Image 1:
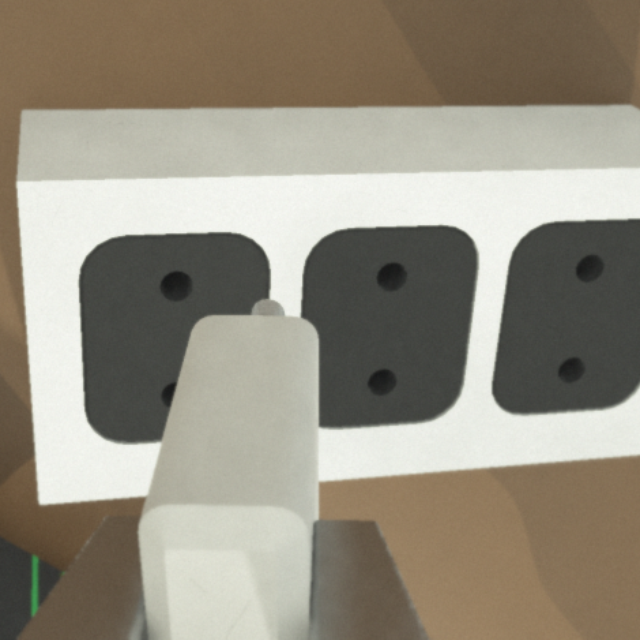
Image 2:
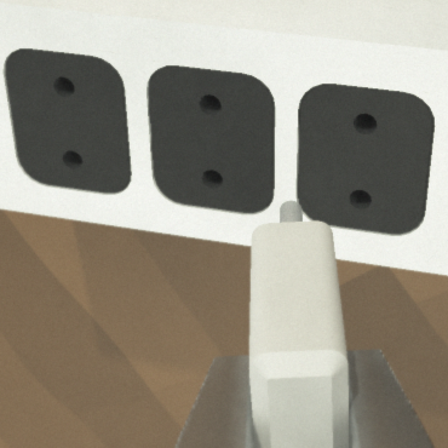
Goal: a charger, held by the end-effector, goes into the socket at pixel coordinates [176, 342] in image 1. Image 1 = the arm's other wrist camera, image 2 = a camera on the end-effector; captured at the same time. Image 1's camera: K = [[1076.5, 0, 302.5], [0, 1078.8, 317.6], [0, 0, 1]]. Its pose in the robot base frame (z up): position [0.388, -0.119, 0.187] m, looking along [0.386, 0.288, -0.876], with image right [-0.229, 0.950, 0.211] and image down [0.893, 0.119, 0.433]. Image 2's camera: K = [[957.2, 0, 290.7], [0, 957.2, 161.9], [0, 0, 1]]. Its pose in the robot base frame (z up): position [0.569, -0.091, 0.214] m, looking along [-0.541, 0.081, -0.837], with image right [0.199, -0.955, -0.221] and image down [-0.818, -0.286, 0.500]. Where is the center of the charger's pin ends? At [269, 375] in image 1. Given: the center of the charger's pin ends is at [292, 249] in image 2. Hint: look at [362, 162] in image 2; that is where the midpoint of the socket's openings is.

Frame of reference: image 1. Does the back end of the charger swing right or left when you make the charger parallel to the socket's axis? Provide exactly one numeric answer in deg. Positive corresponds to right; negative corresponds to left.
+14

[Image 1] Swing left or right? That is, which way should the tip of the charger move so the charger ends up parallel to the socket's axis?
left

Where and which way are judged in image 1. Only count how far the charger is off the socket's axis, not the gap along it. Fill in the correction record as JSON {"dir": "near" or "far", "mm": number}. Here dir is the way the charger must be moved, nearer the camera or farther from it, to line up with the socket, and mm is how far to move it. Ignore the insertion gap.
{"dir": "far", "mm": 4}

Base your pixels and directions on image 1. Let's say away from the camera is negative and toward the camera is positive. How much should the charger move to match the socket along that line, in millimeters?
-4 mm

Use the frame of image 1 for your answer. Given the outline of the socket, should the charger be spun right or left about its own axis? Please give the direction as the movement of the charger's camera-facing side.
right

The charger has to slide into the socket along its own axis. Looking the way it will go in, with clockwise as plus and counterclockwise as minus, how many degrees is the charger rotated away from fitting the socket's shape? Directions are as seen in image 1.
-3°
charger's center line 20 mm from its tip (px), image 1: [258, 462]
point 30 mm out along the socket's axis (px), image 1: [201, 446]
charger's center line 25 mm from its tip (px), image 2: [296, 329]
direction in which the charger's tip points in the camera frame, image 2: [-0.03, -0.49, 0.87]
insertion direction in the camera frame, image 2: [0.22, -0.50, 0.84]
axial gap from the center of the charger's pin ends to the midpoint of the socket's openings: 25 mm
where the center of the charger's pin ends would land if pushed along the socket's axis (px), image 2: [317, 184]
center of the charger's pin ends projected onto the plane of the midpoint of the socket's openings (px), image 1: [240, 297]

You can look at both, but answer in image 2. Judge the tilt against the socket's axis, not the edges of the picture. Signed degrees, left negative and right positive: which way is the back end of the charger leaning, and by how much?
+13°
